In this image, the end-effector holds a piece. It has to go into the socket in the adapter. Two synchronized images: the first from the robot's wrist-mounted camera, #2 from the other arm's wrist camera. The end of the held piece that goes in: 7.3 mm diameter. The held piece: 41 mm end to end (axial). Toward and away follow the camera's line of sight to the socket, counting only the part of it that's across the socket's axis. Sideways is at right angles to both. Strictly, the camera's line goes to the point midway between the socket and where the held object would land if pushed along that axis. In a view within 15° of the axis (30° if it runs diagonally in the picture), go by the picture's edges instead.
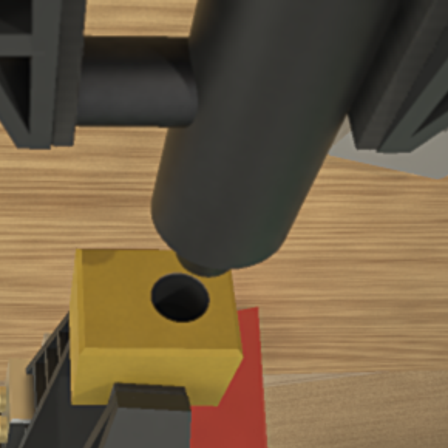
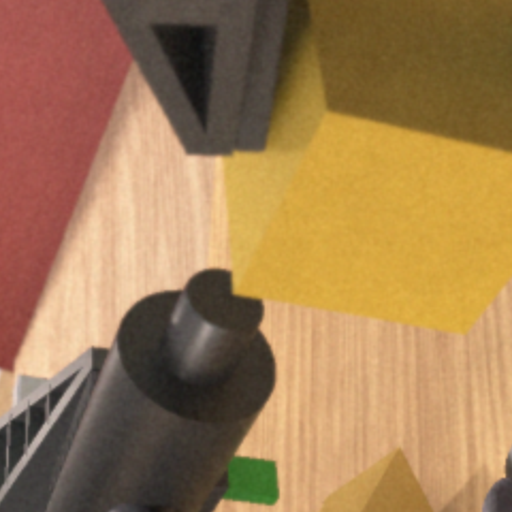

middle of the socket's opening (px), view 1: (180, 297)
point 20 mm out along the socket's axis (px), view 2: (237, 346)
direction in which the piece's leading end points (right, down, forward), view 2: [0.28, -0.52, -0.81]
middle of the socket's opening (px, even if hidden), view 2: (327, 180)
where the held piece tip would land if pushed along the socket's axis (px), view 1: (182, 316)
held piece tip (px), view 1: (205, 253)
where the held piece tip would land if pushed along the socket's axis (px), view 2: (289, 171)
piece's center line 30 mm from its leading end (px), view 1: (279, 45)
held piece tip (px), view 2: (225, 298)
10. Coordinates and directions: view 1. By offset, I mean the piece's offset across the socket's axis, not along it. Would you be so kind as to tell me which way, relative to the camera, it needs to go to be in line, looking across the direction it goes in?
Away from the camera
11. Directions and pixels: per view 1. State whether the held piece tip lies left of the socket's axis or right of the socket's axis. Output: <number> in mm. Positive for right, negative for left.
1.2
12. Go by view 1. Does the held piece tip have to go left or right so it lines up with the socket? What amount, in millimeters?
left, 1.2 mm
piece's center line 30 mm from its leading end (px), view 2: (133, 483)
